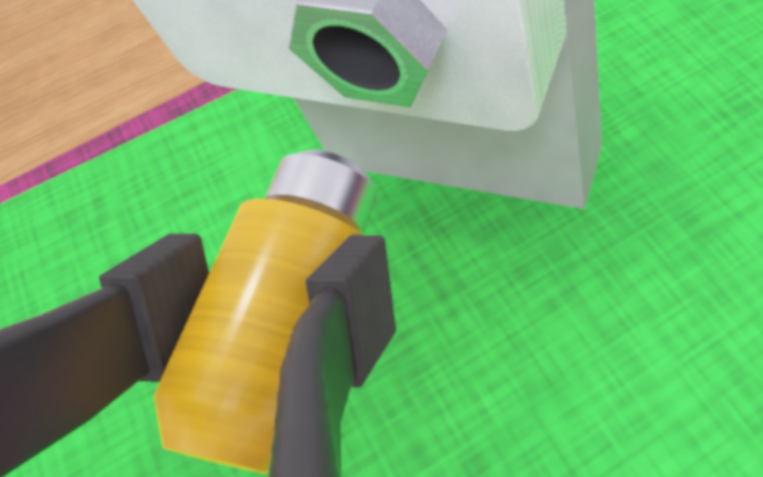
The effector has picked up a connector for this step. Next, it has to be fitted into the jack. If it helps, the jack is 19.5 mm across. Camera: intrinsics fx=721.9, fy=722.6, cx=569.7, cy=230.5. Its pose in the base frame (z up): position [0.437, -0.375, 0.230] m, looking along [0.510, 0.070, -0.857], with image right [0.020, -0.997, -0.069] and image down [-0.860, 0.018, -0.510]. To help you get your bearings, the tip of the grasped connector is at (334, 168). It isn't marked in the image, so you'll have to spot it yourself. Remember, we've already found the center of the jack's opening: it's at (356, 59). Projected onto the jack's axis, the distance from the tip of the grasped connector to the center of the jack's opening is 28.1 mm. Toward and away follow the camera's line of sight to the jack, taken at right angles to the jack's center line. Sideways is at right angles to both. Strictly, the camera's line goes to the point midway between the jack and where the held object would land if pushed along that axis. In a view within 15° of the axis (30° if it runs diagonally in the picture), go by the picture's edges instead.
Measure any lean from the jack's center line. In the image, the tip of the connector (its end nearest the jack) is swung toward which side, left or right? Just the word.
left
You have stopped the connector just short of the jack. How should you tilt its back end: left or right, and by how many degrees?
Left, 4°
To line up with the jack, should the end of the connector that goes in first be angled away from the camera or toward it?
away
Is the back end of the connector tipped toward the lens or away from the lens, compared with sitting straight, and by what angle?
Away from the lens, 3°
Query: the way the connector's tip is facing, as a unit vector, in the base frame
[0.98, -0.19, 0.08]
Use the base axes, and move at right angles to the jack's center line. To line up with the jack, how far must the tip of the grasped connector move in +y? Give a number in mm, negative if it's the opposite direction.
7.1
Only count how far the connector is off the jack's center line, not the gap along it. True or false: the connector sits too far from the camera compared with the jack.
False
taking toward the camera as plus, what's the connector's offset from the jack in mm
+4.4 mm
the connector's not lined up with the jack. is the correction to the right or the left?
to the left
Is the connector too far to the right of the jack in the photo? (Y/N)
Y
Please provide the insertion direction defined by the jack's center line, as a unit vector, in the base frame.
[0.98, -0.22, 0.00]
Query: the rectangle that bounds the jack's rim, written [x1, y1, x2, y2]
[312, 24, 400, 90]
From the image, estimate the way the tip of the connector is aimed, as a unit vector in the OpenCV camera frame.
[0.21, -0.88, 0.42]
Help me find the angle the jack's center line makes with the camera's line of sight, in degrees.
55 deg
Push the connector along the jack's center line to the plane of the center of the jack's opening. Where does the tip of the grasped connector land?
(387, 62)
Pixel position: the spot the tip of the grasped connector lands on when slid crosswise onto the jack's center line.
(301, 164)
